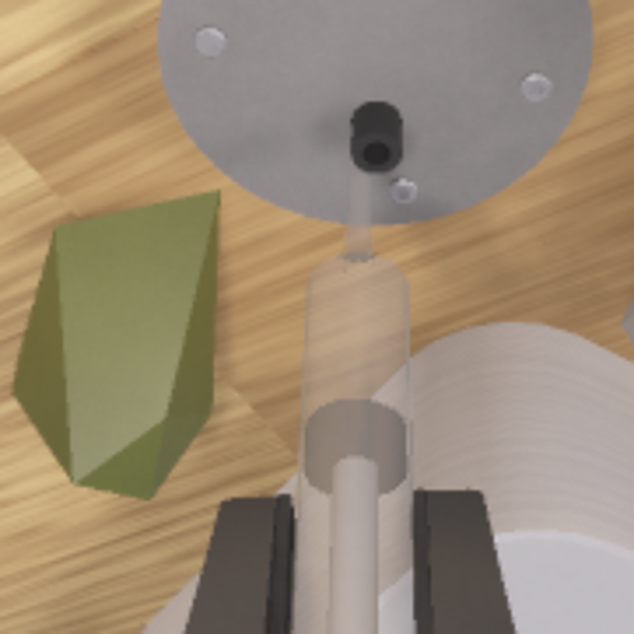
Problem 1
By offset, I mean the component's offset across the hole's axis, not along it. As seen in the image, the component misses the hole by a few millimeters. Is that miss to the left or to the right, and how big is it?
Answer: To the left, 2.5 mm
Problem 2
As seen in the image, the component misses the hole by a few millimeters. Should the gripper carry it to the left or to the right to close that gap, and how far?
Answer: To the right, 2.5 mm
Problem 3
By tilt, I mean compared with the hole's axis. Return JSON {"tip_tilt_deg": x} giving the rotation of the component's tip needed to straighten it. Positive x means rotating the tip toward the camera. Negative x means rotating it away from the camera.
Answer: {"tip_tilt_deg": -3.2}
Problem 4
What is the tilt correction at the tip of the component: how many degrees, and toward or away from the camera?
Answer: 3.2° away from the camera
